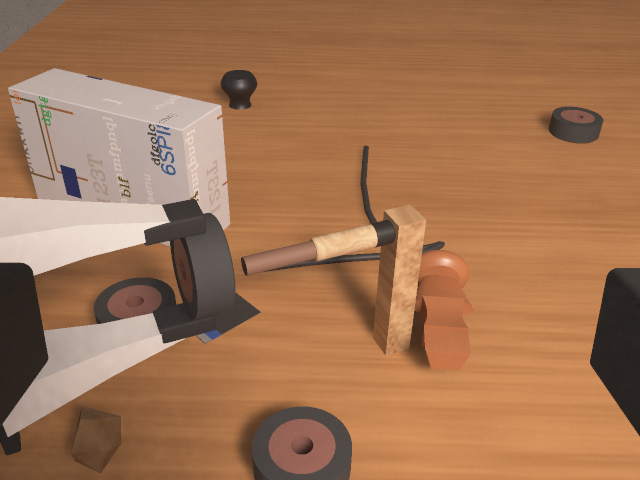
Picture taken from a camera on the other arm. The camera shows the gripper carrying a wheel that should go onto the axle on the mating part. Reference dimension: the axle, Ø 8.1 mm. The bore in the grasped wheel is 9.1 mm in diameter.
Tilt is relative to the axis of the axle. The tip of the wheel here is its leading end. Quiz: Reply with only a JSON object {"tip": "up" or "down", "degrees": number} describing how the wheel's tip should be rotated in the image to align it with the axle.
{"tip": "up", "degrees": 1.5}
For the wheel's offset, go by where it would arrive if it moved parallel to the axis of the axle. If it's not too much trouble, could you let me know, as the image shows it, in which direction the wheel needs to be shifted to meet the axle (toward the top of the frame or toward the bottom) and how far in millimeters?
Toward the bottom of the frame, 4.1 mm
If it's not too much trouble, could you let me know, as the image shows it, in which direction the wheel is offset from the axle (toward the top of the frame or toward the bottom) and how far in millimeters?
Toward the top of the frame, 4.1 mm
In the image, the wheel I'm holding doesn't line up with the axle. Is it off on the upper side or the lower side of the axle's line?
upper
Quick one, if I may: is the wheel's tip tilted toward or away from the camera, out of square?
Away
